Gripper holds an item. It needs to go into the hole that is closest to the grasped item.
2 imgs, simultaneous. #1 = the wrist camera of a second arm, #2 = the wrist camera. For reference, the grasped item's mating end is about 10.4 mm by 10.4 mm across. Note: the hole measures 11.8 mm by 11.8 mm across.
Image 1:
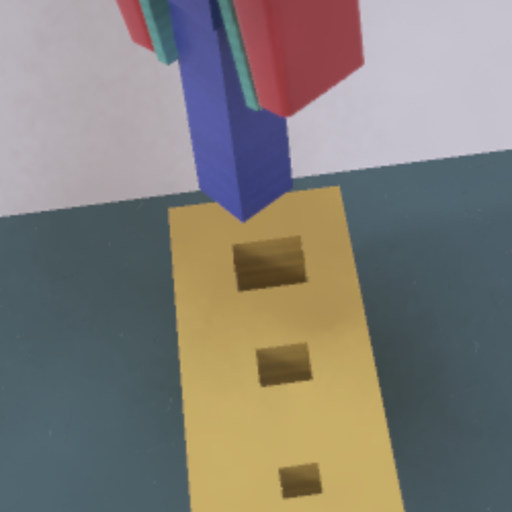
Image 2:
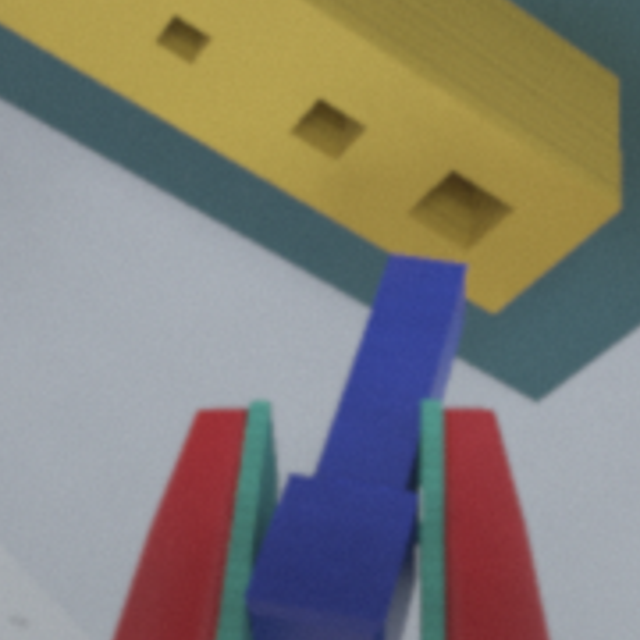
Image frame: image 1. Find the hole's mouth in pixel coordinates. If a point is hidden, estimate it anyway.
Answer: [269, 263]
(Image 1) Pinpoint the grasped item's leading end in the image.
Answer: [246, 190]
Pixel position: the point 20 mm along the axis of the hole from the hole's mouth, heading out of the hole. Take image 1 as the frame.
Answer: [257, 170]
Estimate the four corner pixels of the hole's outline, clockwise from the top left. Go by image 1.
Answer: [231, 244], [300, 235], [308, 282], [237, 292]
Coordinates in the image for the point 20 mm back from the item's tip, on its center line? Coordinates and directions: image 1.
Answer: [234, 96]
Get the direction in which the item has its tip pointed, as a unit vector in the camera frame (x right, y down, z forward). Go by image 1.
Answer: [0.03, 0.62, 0.78]
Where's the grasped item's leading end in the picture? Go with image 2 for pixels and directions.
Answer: [428, 285]
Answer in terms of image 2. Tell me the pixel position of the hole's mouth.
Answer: [459, 211]
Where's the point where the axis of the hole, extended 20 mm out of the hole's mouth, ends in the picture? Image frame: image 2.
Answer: [448, 308]
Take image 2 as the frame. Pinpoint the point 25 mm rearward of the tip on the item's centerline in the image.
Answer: [387, 419]
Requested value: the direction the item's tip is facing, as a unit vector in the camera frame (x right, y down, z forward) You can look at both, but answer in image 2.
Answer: [0.18, -0.62, 0.76]
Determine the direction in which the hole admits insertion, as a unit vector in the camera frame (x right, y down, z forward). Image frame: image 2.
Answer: [0.08, -0.69, 0.72]
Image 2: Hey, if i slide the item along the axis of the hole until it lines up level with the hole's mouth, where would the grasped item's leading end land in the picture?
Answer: [441, 187]
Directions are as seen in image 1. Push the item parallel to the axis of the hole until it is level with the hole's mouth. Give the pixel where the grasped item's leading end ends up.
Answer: [259, 284]
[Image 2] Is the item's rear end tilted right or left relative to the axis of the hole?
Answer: Left
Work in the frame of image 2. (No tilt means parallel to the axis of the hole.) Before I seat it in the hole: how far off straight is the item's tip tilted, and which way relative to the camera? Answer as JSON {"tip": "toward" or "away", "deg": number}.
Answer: {"tip": "away", "deg": 3}
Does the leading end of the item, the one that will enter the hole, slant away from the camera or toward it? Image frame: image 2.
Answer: away
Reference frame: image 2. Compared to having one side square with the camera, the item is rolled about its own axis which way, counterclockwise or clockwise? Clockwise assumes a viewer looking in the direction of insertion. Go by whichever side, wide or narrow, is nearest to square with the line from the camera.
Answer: Counterclockwise
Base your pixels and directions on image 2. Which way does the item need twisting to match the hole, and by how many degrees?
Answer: Clockwise, 36°
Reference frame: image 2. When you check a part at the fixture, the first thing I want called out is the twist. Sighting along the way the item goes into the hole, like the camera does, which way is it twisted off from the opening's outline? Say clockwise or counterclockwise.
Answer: counterclockwise
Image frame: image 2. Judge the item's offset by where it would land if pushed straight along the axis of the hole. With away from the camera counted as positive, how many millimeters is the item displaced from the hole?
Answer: -4 mm
